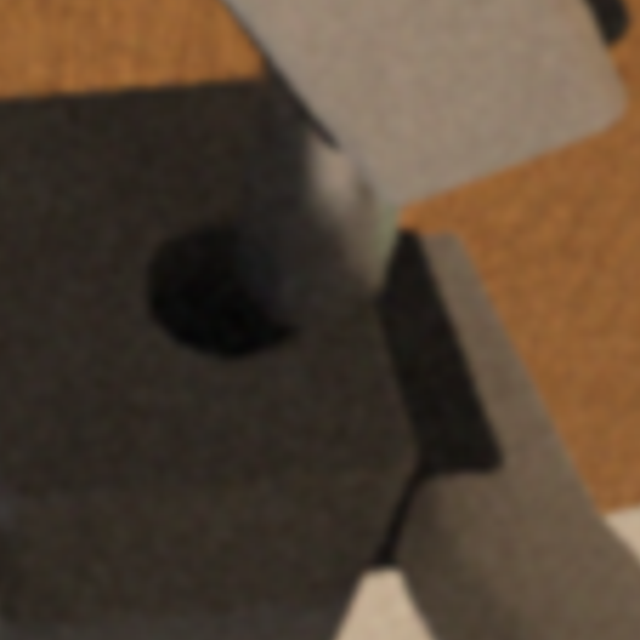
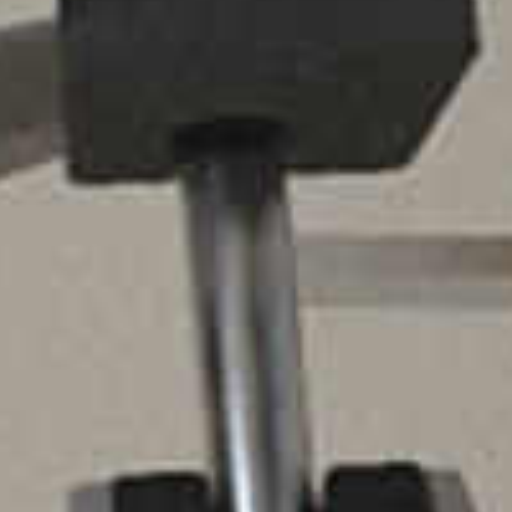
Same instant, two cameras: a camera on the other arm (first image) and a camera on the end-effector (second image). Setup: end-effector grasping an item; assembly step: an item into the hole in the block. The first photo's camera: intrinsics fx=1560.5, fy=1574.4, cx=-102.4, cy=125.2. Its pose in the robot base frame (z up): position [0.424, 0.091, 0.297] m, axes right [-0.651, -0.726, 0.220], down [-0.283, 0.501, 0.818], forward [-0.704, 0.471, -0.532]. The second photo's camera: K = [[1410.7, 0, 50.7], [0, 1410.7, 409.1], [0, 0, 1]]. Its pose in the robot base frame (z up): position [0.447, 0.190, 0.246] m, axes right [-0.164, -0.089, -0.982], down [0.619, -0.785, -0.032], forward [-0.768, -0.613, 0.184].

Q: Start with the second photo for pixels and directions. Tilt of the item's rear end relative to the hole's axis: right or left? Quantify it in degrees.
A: right, 1°
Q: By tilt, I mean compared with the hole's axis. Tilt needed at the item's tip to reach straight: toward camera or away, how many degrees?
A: Toward, 2°
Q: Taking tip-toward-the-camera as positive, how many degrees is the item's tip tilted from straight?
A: -2 degrees
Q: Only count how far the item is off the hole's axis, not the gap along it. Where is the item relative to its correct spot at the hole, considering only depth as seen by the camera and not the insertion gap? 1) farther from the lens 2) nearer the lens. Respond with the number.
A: 1
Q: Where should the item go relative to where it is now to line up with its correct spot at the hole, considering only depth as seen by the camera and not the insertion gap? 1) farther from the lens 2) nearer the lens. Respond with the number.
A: 2
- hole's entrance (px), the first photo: [223, 285]
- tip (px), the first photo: [307, 265]
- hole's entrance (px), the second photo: [229, 142]
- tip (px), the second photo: [231, 170]
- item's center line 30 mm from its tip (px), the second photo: [259, 484]
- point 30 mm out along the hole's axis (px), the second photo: [253, 473]
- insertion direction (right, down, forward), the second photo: [-0.04, -0.98, 0.21]
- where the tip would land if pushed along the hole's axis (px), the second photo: [231, 166]
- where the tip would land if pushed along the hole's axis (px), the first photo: [306, 268]
